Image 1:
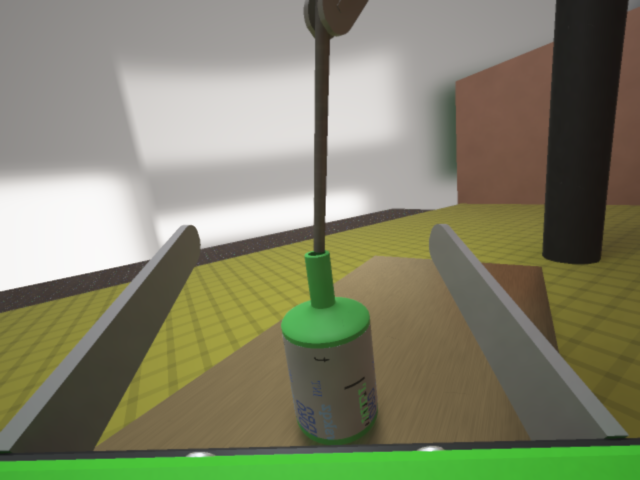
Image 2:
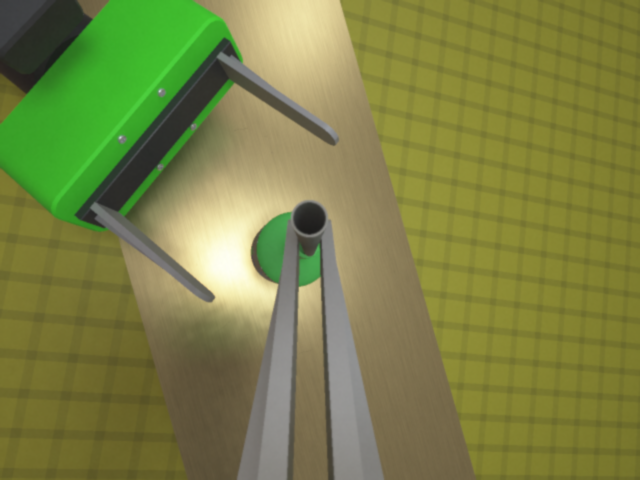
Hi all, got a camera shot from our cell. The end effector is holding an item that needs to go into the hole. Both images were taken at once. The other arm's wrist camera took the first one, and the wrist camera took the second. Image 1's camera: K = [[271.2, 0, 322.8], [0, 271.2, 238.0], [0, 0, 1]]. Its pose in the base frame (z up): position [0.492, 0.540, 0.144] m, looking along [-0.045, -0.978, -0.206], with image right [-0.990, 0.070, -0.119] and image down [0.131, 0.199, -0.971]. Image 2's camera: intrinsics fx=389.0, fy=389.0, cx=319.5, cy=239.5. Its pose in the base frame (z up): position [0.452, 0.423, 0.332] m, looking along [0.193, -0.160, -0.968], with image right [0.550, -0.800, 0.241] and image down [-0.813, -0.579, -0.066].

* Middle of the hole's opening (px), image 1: [316, 253]
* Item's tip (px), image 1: [319, 250]
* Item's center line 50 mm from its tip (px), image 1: [320, 161]
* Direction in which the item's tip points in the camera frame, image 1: [-0.02, 0.93, 0.37]
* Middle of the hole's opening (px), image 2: [307, 246]
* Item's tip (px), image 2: [309, 250]
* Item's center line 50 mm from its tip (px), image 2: [309, 247]
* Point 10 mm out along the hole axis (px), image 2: [310, 245]
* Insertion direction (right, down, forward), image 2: [-0.24, 0.07, 0.97]
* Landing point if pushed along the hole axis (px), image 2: [309, 250]
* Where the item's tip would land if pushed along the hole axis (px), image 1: [319, 251]
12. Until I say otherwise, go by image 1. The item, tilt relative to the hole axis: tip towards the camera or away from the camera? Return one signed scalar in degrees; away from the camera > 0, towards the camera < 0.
10
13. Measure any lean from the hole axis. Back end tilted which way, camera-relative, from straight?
Toward the camera.
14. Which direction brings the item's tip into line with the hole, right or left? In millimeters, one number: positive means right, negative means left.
-1.5
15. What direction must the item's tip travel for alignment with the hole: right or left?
Left
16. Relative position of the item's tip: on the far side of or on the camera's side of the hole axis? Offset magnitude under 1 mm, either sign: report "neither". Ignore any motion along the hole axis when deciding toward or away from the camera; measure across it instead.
Far side
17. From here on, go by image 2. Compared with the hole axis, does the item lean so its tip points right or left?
Right
